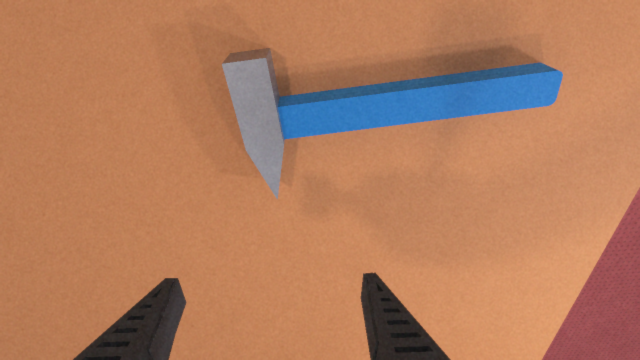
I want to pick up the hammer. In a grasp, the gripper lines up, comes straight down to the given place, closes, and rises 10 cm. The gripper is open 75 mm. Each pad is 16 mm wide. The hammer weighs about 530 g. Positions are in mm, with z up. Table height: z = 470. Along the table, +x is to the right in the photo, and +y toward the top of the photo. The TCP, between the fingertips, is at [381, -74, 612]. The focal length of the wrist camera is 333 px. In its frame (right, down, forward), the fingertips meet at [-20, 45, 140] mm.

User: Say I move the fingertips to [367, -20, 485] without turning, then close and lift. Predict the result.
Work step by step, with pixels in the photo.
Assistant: Open fingertips: [203, 73] and [319, 72]
Their height above the table: 15 mm
Way in: clear.
The fingers overlap it by 12 mm from their tips.
Width at the pads: 27 mm
Once gripped, the pads press on it head-on.
Weight: about 530 g
Center of mass: [277, 115], 34 mm horizontally from the middle of where it's gripped
The pads can hold that.
Answer: It's held firmly, and lifts cleanly.

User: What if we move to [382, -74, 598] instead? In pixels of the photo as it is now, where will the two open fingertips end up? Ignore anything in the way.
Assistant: [194, 263] and [359, 259]

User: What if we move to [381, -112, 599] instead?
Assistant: [207, 316] and [353, 312]

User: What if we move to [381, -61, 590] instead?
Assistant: [191, 231] and [356, 227]

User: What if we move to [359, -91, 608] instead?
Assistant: [144, 308] and [309, 303]
